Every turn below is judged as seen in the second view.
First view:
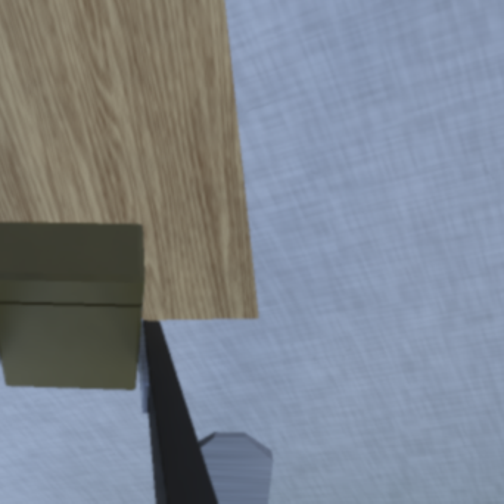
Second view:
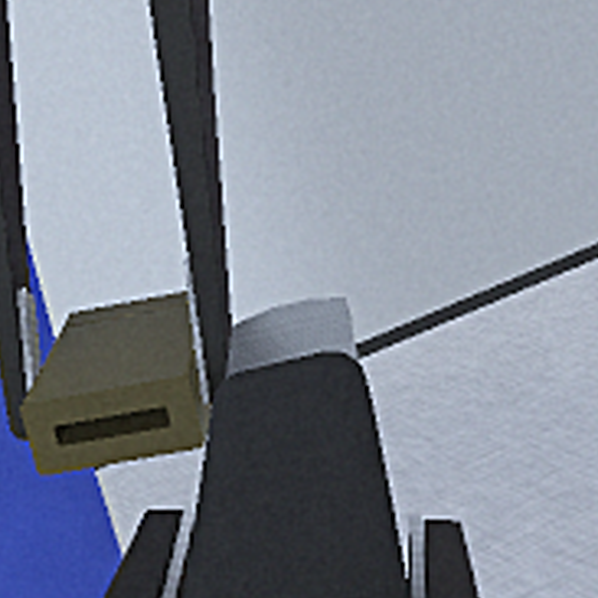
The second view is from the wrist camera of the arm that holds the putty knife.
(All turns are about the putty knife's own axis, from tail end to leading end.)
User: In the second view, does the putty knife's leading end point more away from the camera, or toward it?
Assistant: away

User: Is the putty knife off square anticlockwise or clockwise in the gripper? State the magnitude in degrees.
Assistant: anticlockwise, 15°
